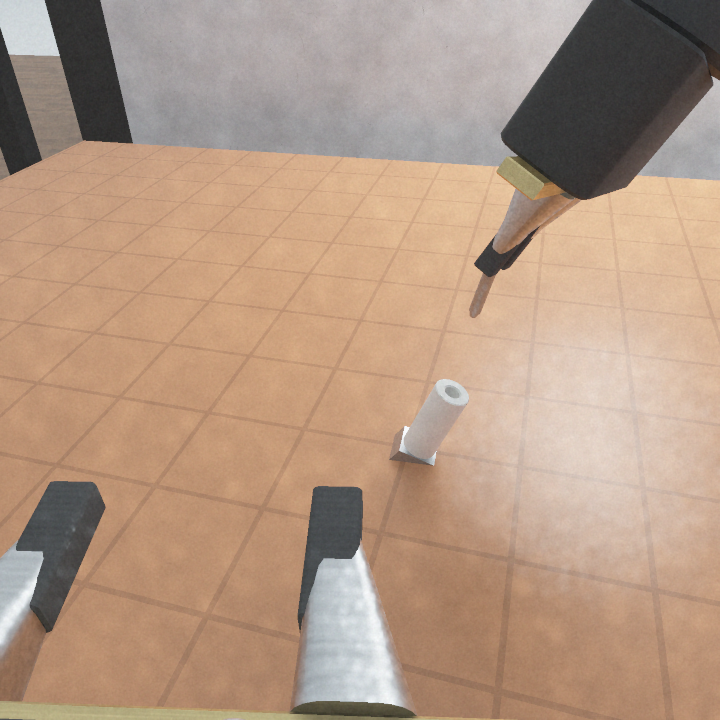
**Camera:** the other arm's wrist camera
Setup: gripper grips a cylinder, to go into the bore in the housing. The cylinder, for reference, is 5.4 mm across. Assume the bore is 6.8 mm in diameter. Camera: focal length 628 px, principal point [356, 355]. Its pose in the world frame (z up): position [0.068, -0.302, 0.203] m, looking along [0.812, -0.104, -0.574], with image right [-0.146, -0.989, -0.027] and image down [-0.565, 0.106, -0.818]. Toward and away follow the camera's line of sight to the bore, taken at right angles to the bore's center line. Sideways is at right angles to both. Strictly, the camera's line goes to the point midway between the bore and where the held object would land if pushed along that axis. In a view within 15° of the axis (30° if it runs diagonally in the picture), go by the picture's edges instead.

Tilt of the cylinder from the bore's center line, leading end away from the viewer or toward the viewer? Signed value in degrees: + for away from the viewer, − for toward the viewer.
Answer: +7
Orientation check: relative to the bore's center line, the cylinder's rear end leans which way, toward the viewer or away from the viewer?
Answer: Toward
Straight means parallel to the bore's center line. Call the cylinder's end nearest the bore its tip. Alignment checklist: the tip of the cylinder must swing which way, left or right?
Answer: left
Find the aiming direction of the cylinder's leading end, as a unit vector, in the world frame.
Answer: [0.16, 0.18, -0.97]
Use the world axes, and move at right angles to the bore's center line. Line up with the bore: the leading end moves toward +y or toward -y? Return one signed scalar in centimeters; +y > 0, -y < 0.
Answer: +0.87
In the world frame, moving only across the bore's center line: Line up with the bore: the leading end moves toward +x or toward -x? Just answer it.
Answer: -x
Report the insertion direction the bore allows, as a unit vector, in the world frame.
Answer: [0.13, 0.35, -0.93]
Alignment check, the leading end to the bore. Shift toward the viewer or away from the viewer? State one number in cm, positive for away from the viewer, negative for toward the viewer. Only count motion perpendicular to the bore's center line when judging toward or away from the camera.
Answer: -2.99
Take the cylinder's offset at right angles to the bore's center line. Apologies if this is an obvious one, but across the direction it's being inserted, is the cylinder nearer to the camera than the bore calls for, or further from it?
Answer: further
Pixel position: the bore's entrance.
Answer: [452, 391]
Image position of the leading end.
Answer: [472, 316]
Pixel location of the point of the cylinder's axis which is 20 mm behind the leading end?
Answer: [487, 279]
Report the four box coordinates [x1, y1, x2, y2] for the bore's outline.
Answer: [445, 386, 460, 397]
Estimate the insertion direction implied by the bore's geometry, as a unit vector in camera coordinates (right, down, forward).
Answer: [-0.34, 0.72, 0.60]
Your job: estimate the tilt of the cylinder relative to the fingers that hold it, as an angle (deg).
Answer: 20 deg
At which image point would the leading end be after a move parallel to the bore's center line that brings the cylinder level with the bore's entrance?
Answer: [453, 348]
